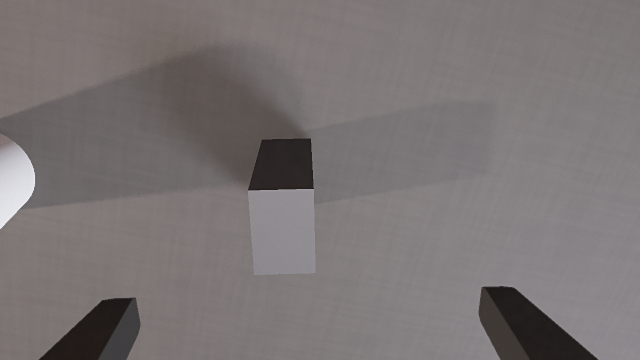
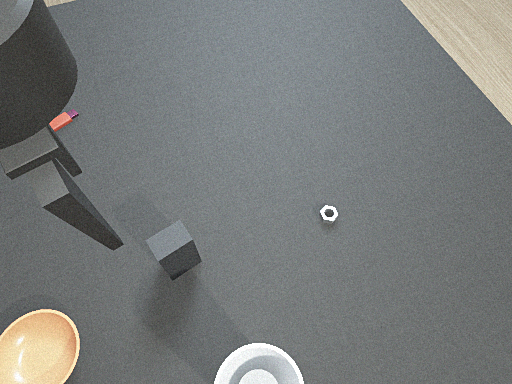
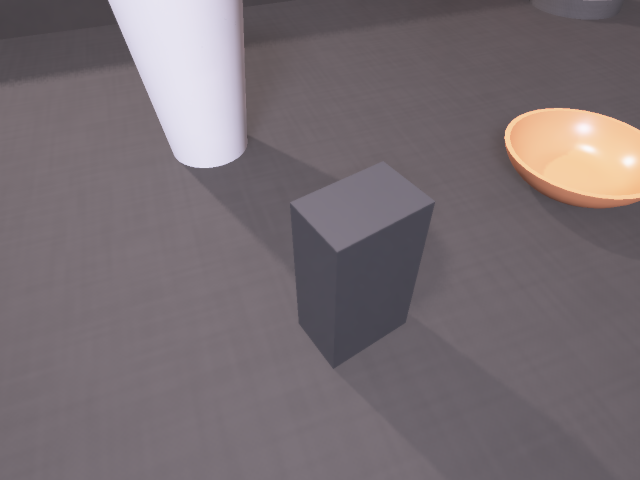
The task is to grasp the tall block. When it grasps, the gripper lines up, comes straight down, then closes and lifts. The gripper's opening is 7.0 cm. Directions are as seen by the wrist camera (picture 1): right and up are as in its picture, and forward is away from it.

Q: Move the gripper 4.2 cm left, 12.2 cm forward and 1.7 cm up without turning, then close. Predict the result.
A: A finger hits the tall block on the way in.
